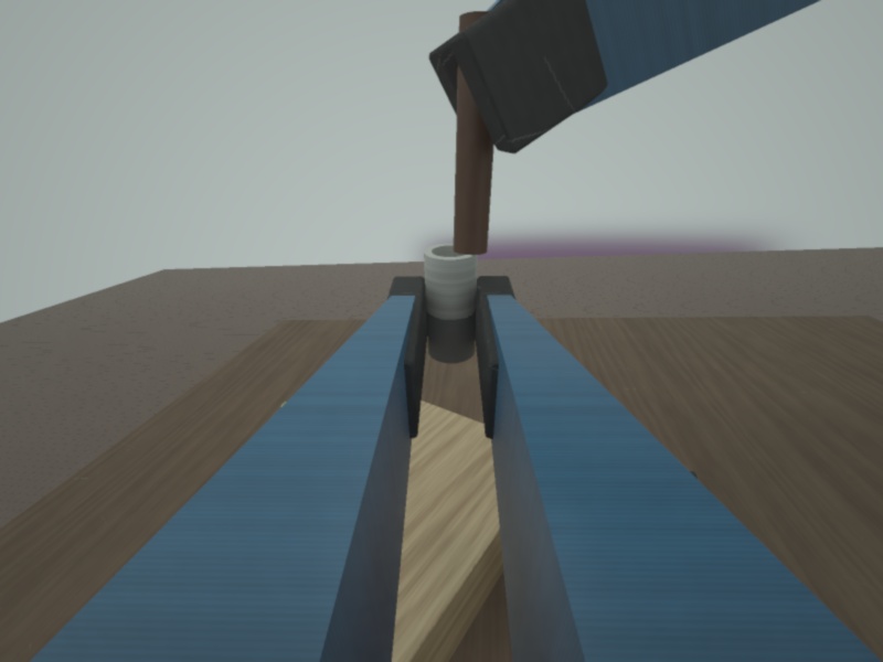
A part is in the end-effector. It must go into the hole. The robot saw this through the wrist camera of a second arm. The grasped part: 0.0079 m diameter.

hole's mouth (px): [450, 250]
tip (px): [470, 250]
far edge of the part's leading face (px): [469, 246]
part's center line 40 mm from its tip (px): [479, 36]
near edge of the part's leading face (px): [470, 255]
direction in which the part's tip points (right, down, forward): [-0.01, 0.90, 0.43]
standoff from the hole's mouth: 4.2 mm
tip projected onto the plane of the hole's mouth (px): [469, 268]
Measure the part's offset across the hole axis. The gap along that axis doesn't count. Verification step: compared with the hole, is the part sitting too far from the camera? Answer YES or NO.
NO
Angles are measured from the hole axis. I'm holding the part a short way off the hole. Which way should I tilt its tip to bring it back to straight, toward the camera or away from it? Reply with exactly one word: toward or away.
away
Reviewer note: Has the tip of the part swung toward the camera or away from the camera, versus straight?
The tip has swung 4° toward the camera.
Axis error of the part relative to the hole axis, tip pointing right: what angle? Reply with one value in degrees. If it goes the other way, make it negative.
-2
